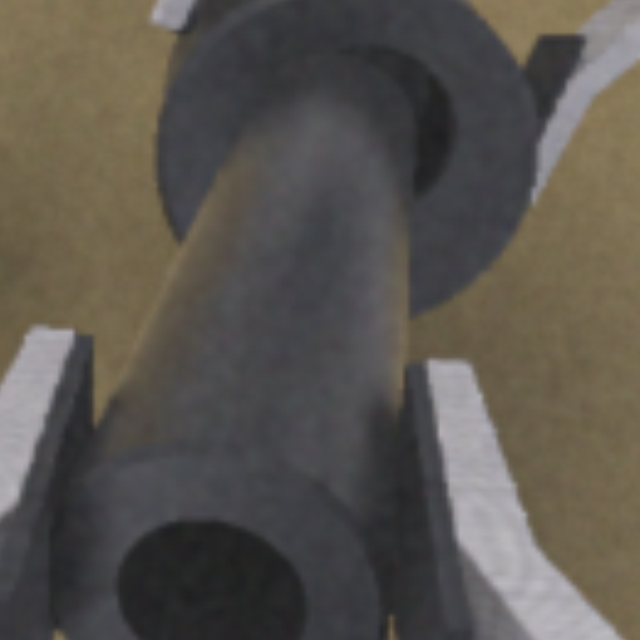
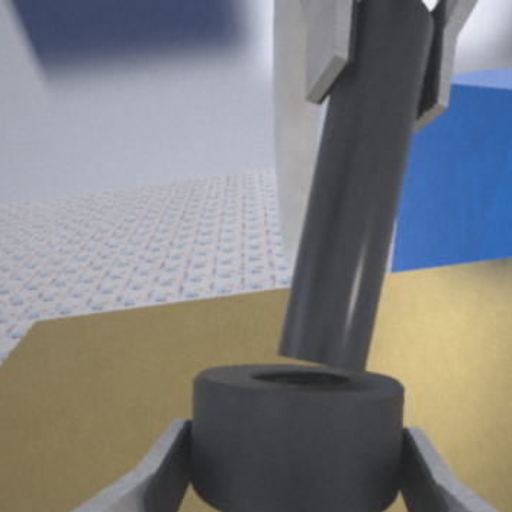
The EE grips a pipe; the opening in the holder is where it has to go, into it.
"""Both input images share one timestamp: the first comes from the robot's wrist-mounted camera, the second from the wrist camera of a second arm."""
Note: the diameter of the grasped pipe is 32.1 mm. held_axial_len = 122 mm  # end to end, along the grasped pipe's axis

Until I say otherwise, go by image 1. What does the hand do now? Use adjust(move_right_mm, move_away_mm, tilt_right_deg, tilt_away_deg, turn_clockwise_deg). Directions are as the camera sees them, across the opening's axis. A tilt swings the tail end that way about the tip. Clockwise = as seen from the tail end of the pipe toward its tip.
adjust(6.4, 3.9, 10, 4, 0)
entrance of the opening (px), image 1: (365, 134)
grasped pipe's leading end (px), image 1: (330, 134)
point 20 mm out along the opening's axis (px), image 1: (379, 174)
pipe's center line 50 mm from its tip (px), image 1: (300, 249)
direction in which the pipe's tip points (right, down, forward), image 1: [0.16, -0.31, 0.94]
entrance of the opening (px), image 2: (299, 376)
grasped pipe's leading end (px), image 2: (319, 364)
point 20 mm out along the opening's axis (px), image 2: (301, 319)
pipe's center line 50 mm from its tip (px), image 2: (347, 227)
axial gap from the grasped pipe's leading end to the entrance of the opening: 4.6 mm
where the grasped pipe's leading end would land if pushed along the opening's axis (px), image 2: (319, 376)
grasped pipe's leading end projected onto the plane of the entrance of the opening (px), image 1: (328, 126)
